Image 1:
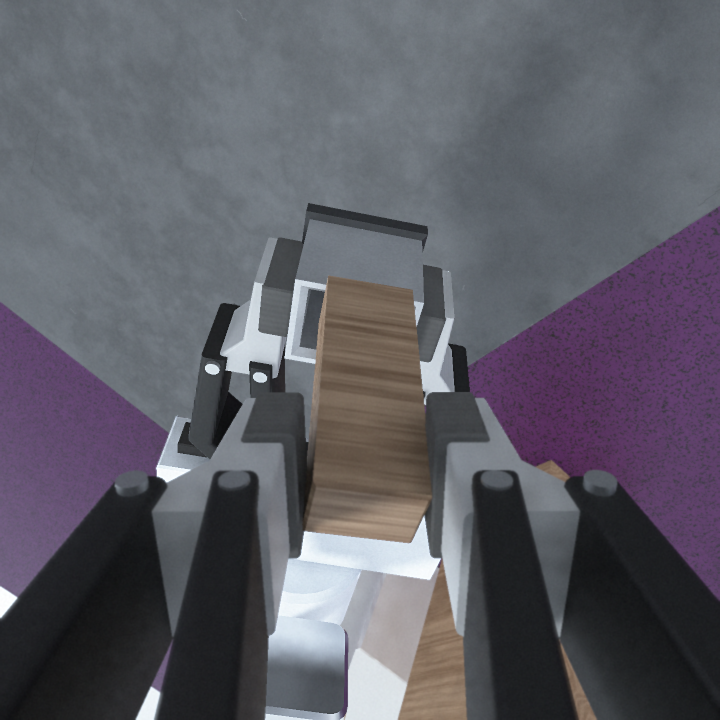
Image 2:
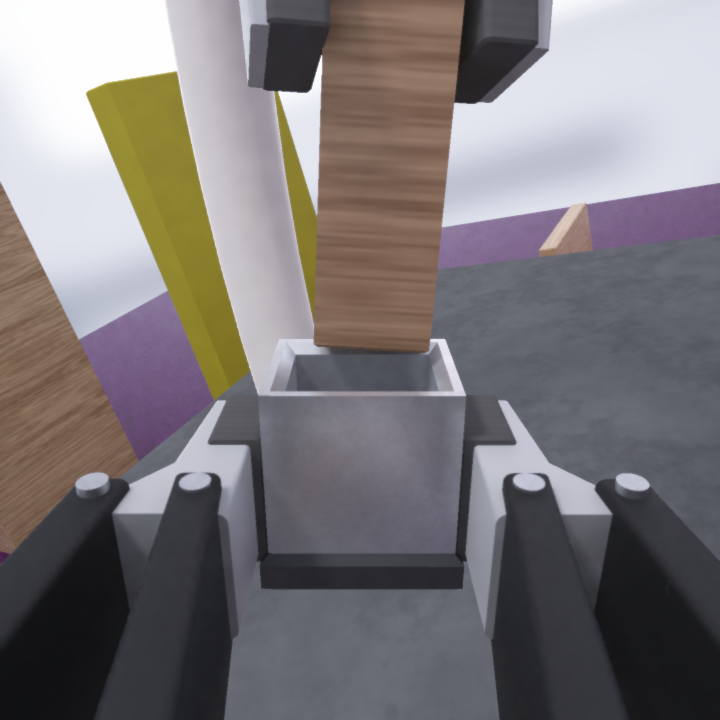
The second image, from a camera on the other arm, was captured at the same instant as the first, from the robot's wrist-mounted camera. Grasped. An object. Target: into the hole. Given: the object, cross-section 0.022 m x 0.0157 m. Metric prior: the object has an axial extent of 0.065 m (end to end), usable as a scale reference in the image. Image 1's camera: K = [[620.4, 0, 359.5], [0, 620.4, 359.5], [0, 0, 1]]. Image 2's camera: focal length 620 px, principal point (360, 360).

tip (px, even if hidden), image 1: (364, 305)
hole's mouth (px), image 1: (351, 332)
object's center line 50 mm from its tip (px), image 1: (364, 452)
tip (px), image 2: (371, 337)
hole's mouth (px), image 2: (362, 364)
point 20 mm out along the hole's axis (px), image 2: (362, 257)
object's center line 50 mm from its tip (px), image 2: (388, 63)
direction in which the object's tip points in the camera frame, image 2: [-0.05, 0.93, 0.36]
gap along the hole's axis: 1 mm
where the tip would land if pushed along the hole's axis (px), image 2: (371, 344)
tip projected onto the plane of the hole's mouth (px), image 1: (364, 302)

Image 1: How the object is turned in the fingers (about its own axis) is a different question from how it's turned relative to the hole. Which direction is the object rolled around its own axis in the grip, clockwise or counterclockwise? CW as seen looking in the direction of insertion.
clockwise

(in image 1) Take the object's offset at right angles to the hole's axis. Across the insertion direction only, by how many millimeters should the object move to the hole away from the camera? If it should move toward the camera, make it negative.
+11 mm

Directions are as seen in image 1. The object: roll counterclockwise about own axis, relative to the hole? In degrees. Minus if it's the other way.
-1

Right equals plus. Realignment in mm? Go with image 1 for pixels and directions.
-3 mm

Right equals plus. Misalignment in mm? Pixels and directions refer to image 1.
3 mm

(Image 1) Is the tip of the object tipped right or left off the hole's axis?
left

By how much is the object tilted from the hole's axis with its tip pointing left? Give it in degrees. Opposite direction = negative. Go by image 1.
+3

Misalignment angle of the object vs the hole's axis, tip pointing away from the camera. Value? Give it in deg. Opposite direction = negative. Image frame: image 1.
0
